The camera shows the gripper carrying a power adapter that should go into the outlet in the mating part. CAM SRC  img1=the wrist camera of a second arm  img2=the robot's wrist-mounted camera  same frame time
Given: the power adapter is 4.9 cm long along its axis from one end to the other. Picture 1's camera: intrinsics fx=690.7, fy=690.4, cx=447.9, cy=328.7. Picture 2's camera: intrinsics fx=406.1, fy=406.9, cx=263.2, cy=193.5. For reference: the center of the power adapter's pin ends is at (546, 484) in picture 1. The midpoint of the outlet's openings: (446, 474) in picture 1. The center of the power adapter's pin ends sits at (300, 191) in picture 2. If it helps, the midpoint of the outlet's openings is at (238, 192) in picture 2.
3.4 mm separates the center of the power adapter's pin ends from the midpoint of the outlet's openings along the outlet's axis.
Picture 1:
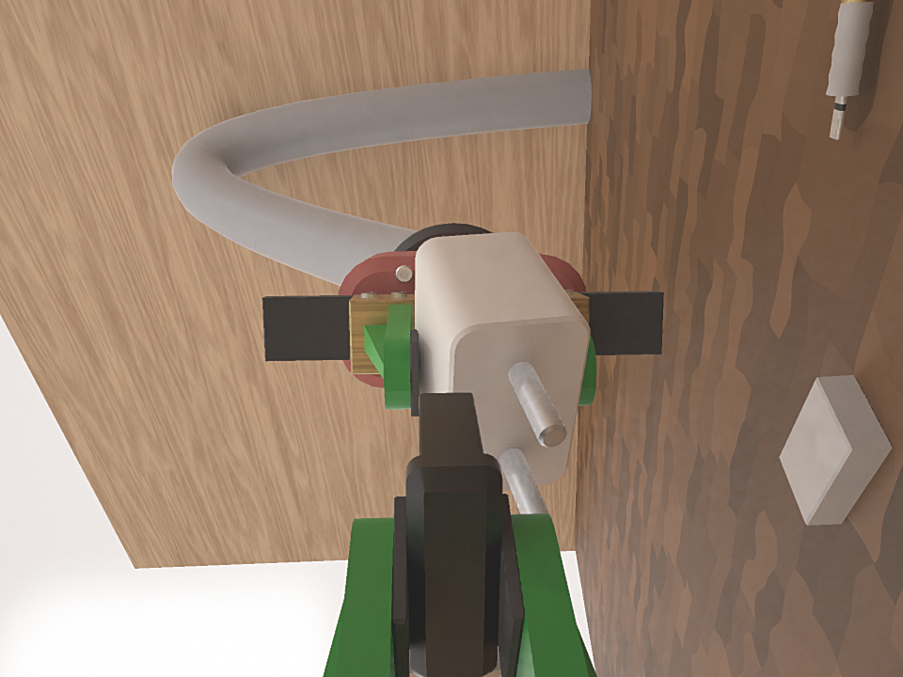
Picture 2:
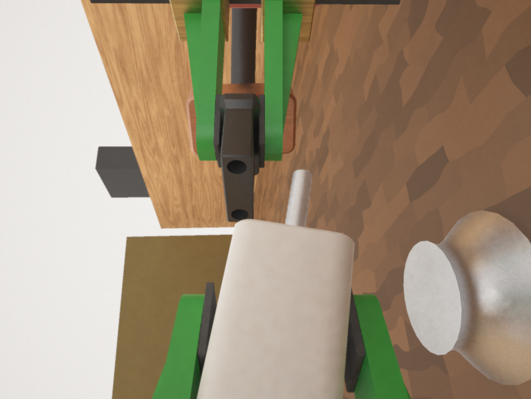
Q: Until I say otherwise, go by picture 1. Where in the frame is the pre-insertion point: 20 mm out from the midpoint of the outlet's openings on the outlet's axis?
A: (441, 412)
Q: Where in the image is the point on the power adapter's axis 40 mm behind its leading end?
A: (480, 339)
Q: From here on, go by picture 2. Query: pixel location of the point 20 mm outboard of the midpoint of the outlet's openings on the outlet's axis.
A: (235, 259)
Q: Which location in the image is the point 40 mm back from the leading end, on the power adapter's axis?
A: (274, 365)
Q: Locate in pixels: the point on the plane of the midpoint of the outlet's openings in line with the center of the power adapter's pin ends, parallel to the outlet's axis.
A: (299, 181)
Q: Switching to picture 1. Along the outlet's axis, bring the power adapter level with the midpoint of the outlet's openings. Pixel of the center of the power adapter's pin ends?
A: (550, 497)
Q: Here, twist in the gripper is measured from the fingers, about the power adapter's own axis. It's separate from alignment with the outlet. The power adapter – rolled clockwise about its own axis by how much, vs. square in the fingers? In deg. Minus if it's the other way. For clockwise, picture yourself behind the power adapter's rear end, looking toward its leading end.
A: -1
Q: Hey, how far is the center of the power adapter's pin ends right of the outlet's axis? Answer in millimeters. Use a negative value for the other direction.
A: 14.4
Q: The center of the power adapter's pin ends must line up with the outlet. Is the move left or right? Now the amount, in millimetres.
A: Left, 14.4 mm
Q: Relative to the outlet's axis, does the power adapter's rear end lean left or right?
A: Left
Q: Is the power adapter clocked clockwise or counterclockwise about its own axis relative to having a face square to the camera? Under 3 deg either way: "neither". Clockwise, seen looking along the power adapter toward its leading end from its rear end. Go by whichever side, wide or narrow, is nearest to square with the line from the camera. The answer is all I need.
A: Counterclockwise
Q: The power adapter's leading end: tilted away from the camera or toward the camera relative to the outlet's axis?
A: Away
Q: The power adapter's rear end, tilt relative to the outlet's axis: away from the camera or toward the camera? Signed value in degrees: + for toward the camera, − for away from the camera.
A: 15
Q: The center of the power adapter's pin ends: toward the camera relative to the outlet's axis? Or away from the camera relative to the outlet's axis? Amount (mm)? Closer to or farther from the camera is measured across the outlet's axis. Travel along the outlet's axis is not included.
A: Away, 7.3 mm
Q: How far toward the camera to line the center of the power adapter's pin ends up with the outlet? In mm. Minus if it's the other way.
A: 7.3
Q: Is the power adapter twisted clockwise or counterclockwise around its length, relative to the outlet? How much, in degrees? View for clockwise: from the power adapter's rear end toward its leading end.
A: 0 deg
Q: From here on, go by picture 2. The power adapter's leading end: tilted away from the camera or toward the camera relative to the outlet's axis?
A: Toward
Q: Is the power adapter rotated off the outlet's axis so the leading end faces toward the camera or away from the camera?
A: Toward
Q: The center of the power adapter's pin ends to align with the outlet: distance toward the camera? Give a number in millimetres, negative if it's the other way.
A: -4.0
